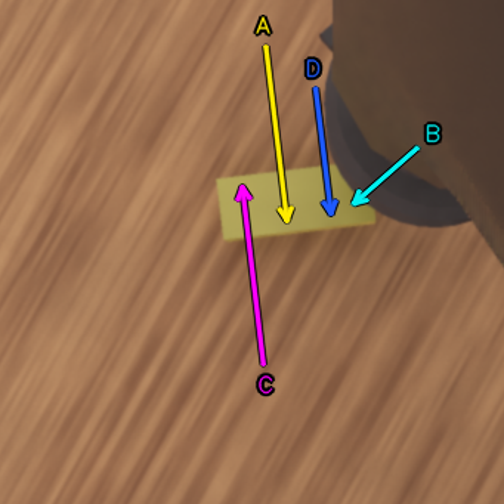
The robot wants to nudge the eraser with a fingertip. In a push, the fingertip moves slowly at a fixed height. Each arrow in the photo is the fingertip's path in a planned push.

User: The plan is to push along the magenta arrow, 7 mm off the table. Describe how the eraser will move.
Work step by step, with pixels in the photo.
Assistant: The push goes from (263, 364) to (242, 187).
In the photo, it goes mostly up.
The center of mass is at (296, 201).
The push's line passes left of the center of mass.
Pushing up, left of the center of mass, turns it clockwise.
Answer: It slides, and turns clockwise by about 45° (seen from above).
